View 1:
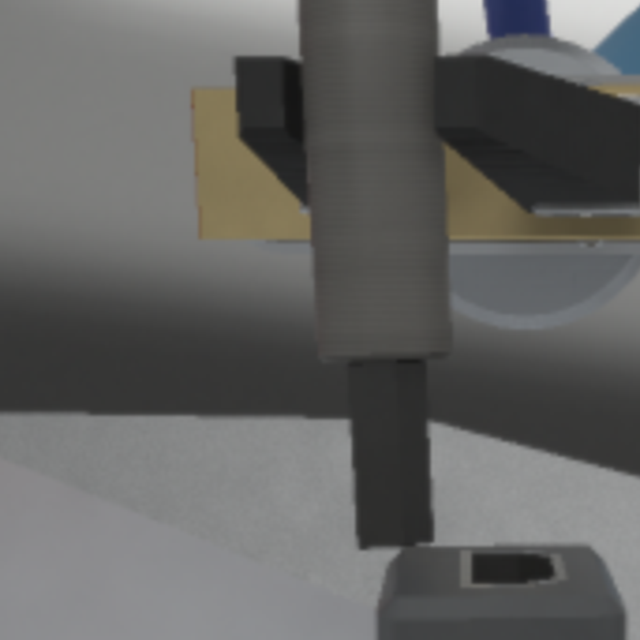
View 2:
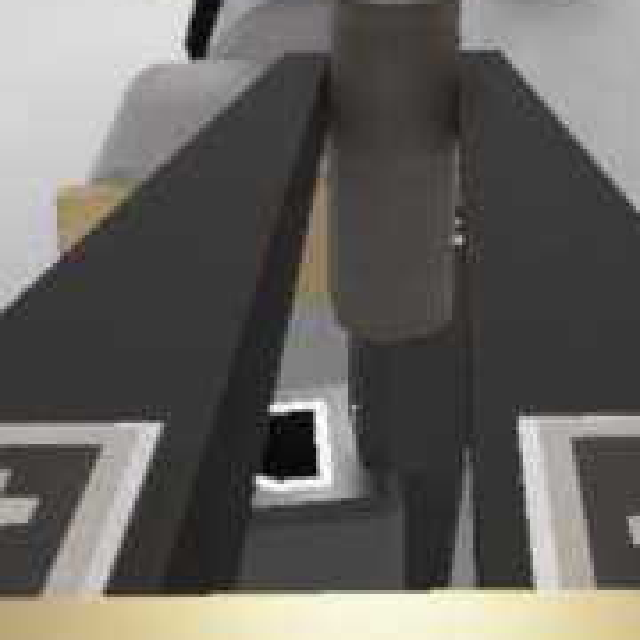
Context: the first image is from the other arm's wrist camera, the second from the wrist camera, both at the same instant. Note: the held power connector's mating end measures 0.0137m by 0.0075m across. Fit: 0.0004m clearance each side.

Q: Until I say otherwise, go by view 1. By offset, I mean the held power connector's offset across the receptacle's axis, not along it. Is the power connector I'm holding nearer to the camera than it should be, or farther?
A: It's farther than it should be.
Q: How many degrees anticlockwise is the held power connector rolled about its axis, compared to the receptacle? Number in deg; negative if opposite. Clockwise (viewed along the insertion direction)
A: 4
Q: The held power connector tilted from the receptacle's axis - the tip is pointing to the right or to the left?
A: Right
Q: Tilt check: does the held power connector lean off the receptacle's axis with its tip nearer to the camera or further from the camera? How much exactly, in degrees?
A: Nearer, 4 degrees
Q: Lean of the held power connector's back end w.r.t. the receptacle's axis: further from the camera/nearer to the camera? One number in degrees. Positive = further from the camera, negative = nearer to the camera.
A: 4
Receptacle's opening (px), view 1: (512, 567)
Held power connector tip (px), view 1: (395, 539)
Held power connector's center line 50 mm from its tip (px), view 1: (368, 22)
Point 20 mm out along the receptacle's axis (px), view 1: (511, 366)
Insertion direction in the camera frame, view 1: [0.00, 0.97, 0.23]
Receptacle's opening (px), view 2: (283, 445)
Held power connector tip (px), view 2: (385, 436)
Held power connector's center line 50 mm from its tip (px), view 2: (393, 32)
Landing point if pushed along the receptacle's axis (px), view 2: (386, 454)
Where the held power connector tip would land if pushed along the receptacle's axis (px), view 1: (395, 561)
